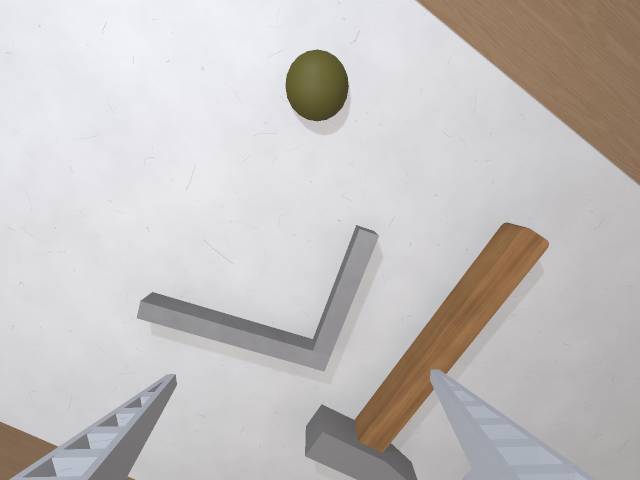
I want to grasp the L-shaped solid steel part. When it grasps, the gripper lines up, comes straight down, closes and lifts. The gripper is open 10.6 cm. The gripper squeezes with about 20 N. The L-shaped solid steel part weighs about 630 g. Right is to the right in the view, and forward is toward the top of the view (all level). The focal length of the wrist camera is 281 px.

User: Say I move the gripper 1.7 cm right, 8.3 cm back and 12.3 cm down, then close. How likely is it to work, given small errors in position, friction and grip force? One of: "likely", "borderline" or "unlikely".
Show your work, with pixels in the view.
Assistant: Open fingertips: (269, 360) and (386, 358)
Their height above the table: 0.8 cm
Way in: clear.
The fingers overlap it by 1.0 cm from their tips.
They meet a corner or a slope.
That's too steep for friction to hold.
Answer: unlikely
